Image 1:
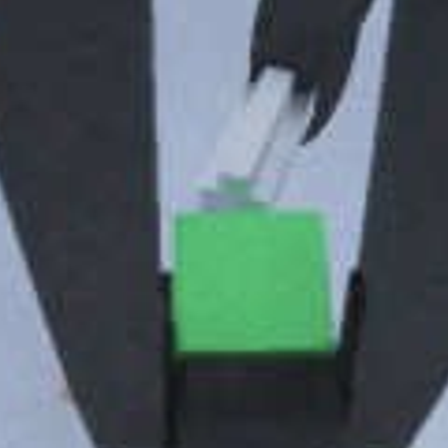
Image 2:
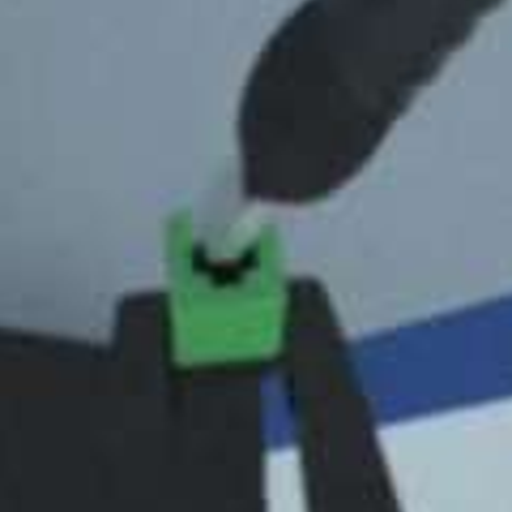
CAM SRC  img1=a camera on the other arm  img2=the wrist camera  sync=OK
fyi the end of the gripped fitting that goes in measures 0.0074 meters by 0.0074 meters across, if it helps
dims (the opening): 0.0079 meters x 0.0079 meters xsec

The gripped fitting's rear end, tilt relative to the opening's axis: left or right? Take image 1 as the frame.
Right

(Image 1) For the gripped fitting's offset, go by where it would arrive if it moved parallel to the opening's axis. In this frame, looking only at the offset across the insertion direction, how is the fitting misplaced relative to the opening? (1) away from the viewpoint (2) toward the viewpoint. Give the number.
2

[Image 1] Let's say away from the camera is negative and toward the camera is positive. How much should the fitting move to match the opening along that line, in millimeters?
-1 mm

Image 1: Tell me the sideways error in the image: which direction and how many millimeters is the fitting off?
Left, 1 mm

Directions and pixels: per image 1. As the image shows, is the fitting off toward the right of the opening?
No

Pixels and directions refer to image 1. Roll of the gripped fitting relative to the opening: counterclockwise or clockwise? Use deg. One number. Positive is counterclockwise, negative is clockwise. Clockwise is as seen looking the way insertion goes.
0
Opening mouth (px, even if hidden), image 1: [244, 268]
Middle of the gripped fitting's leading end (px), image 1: [232, 206]
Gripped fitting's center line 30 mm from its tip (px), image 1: [313, 21]
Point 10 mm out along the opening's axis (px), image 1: [240, 197]
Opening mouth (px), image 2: [224, 256]
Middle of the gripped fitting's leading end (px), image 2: [217, 234]
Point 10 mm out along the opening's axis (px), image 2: [225, 218]
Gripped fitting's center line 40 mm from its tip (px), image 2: [365, 37]
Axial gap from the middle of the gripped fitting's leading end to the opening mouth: 8 mm
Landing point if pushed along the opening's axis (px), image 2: [217, 263]
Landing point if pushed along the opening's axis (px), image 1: [235, 262]
